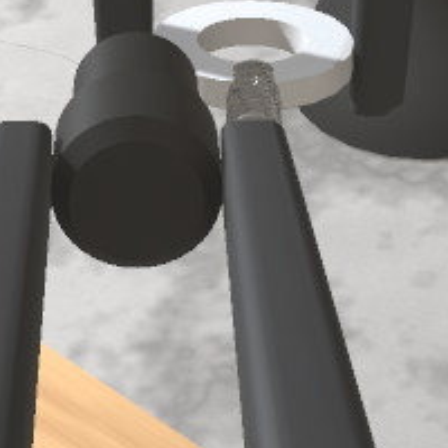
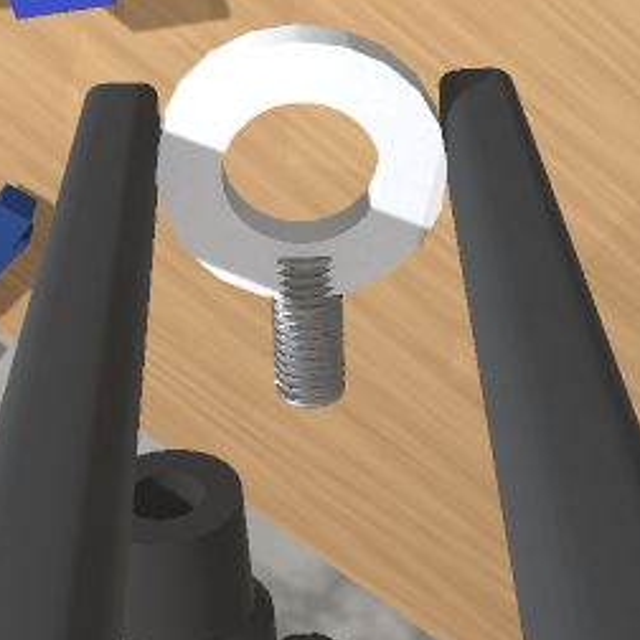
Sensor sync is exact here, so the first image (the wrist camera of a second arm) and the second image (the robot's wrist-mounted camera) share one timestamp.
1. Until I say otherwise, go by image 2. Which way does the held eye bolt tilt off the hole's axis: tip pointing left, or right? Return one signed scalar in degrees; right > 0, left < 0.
-3

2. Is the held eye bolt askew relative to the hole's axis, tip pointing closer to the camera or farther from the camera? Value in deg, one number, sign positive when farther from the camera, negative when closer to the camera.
1

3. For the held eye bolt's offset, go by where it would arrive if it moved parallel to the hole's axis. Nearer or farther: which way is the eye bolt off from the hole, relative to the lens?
Farther

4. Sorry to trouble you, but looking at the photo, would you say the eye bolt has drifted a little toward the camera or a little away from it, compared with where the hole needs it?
away
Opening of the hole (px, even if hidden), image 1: (135, 89)
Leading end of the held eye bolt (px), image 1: (254, 138)
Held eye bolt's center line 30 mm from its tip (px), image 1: (251, 24)
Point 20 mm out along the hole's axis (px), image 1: (135, 12)
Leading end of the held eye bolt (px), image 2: (310, 389)
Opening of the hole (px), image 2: (164, 495)
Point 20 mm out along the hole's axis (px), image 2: (137, 284)
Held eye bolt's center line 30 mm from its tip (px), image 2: (297, 67)
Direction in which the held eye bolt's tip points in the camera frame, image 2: [0.05, 0.92, 0.39]
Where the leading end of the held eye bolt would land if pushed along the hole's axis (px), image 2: (314, 430)
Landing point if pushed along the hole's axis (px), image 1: (256, 156)

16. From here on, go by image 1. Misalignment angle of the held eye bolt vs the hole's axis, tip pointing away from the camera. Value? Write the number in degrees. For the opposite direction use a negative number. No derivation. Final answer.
0
